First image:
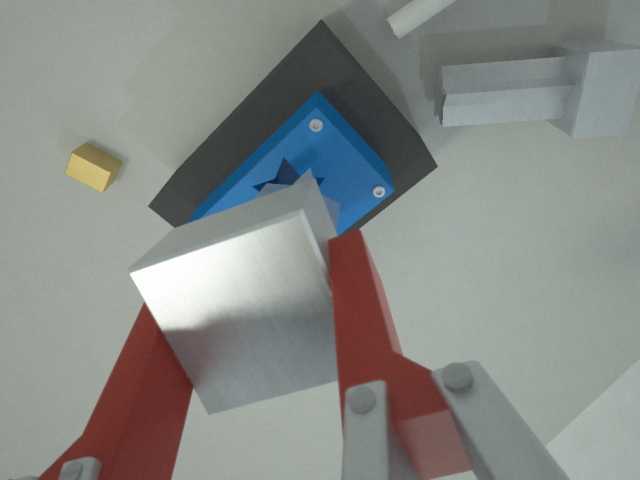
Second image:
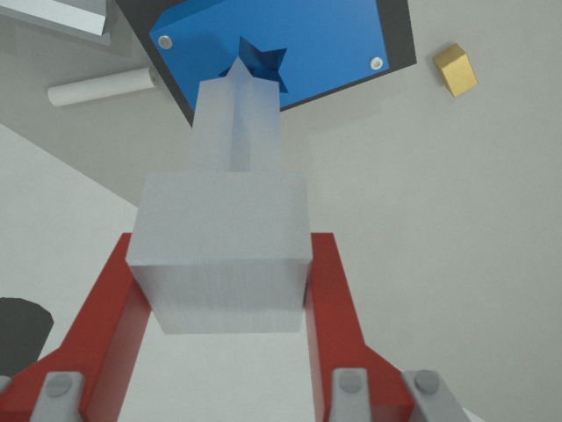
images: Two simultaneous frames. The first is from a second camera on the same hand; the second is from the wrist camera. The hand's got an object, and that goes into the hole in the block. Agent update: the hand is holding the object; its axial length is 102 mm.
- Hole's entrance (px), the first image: (290, 193)
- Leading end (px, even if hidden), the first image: (300, 204)
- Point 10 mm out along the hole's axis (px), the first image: (288, 201)
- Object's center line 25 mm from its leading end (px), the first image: (293, 222)
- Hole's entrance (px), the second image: (256, 73)
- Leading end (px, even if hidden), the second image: (240, 91)
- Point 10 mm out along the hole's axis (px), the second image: (256, 82)
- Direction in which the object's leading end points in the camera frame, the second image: [-0.03, -0.78, 0.62]
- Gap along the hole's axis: 18.7 mm
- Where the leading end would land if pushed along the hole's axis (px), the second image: (242, 73)
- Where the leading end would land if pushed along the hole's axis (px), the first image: (302, 187)
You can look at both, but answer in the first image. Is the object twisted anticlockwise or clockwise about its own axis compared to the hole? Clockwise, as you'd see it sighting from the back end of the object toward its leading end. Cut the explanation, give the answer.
Clockwise
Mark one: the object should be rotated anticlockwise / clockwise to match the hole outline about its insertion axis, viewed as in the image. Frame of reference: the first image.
anticlockwise
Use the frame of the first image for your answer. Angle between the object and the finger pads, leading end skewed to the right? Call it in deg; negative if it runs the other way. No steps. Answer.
0.4
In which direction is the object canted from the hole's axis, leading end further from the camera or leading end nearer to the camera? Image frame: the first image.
Further
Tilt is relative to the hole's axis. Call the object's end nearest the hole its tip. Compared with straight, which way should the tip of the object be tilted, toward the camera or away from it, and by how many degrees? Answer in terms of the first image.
Toward the camera, 8.2°
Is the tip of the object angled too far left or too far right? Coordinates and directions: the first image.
Too far right
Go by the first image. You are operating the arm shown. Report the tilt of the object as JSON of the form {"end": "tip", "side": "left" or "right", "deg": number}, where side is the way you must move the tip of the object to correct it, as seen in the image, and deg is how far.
{"end": "tip", "side": "left", "deg": 5.1}
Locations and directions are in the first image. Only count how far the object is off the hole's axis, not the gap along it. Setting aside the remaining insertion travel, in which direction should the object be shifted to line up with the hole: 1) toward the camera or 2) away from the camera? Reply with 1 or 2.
2
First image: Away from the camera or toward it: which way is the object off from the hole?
toward
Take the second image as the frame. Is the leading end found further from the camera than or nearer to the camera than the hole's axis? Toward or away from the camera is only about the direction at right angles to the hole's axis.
Further
